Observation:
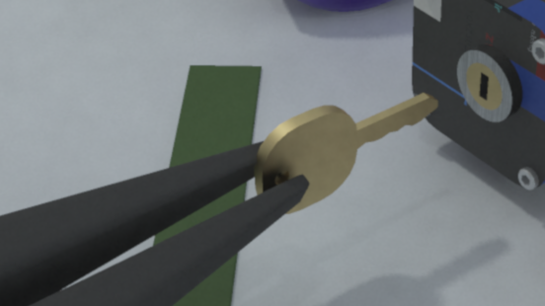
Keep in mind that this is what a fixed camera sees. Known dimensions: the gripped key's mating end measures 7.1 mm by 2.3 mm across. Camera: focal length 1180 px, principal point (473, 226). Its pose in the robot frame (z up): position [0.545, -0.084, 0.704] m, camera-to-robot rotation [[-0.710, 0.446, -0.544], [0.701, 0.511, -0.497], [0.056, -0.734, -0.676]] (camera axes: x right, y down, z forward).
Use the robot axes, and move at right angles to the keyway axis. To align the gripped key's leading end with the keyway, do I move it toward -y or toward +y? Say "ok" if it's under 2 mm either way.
+y
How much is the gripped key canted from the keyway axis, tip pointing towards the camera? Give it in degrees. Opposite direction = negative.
+3.1
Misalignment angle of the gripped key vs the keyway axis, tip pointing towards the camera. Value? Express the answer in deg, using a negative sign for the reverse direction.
+3.1
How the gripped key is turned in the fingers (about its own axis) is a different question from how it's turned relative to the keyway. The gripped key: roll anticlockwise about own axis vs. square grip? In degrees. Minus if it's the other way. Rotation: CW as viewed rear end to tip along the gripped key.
+23.7
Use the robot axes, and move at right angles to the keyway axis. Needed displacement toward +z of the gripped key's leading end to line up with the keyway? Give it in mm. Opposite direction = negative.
+0.3
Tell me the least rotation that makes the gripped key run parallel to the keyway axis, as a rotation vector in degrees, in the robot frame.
[0, 0, 4]
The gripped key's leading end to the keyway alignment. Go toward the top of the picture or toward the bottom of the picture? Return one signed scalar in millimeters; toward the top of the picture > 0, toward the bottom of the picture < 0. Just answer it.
-2.5
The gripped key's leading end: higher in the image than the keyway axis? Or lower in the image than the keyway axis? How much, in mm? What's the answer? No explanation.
2.5 mm higher
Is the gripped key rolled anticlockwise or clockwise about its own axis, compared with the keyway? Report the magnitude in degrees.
3.3 degrees clockwise
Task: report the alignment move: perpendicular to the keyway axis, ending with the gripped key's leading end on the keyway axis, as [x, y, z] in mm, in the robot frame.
[0.0, 3.7, 0.3]
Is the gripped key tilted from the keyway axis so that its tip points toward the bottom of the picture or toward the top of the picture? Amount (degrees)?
3.0 degrees down
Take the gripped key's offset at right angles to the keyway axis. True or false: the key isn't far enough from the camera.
False
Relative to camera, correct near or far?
Near
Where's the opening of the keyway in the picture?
(484, 86)
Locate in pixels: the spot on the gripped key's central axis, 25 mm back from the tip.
(355, 138)
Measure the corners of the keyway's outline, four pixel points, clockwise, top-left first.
(481, 71), (488, 76), (487, 100), (479, 95)
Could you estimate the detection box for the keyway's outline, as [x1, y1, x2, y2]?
[479, 71, 488, 100]
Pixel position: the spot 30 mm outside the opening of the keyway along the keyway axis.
(397, 133)
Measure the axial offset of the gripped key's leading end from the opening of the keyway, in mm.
14.0
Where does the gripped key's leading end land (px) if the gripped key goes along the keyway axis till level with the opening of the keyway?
(474, 80)
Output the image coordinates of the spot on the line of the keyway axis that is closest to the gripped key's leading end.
(445, 107)
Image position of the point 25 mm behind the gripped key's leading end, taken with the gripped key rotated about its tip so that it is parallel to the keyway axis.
(360, 141)
